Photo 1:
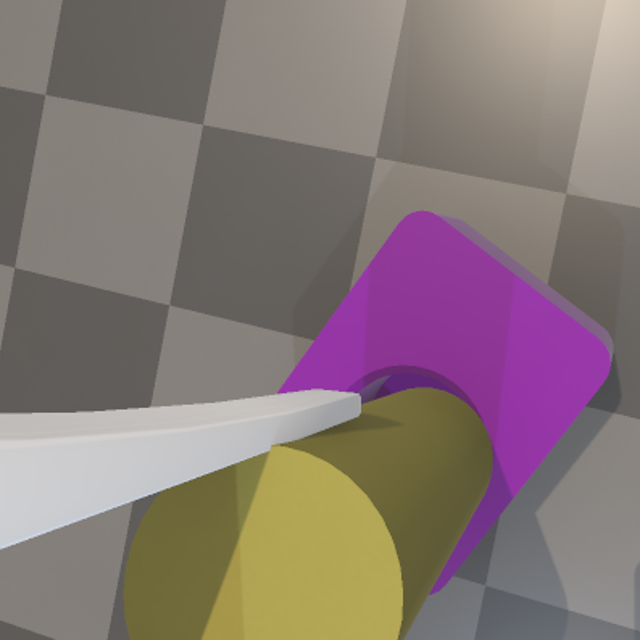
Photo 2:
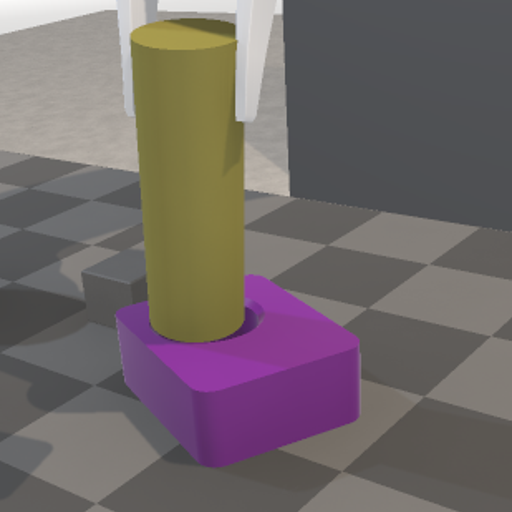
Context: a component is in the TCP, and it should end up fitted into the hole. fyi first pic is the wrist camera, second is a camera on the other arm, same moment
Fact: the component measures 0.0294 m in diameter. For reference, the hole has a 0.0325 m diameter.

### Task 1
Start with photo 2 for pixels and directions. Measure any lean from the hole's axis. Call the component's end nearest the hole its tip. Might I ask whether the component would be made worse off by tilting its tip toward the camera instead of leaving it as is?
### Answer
No

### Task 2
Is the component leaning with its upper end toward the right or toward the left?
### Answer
Its upper end is leaning toward the right.

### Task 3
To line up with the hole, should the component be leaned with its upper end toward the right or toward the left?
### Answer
Its upper end should be leaned toward the left.

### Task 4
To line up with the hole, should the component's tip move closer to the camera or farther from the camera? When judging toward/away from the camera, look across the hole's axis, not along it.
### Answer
Farther

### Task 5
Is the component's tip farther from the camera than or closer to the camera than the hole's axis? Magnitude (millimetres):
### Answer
3 mm closer

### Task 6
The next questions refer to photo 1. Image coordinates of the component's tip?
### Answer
(423, 458)

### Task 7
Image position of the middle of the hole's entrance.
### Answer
(405, 450)

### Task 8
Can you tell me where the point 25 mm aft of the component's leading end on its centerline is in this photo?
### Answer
(395, 481)

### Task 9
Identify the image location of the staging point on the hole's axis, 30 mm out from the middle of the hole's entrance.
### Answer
(355, 493)

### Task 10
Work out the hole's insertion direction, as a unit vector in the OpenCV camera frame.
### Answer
[0.20, 0.00, 0.98]

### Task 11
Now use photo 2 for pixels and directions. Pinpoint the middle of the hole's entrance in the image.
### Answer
(206, 317)

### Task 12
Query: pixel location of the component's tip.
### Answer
(197, 316)

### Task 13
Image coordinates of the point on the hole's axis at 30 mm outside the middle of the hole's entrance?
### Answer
(198, 225)

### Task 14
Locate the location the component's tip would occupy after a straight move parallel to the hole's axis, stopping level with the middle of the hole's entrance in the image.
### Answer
(197, 322)

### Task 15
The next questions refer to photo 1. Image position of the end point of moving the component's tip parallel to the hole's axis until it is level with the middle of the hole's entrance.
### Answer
(425, 456)
